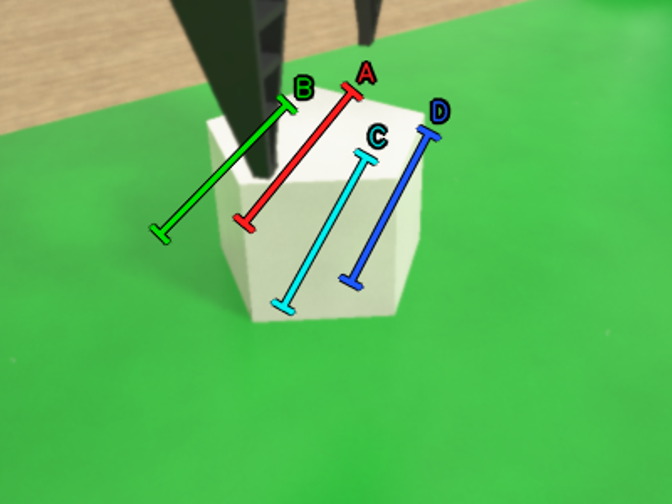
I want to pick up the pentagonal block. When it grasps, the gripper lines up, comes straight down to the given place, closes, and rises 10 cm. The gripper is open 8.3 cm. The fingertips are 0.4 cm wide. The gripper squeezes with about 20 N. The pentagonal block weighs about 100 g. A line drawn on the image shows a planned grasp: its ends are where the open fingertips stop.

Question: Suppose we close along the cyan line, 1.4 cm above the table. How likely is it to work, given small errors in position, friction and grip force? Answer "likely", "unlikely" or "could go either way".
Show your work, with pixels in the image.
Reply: Open fingertips: (283, 307) and (366, 157)
Way in: clear.
The fingers overlap it by 3.0 cm from their tips.
Width at the pads: 5.5 cm
Once gripped, the pads press on it about 20° from head-on.
Weight: about 100 g
Center of mass: (319, 200), 0.3 cm horizontally from the middle of where it's gripped
The pads can hold that.
Answer: likely
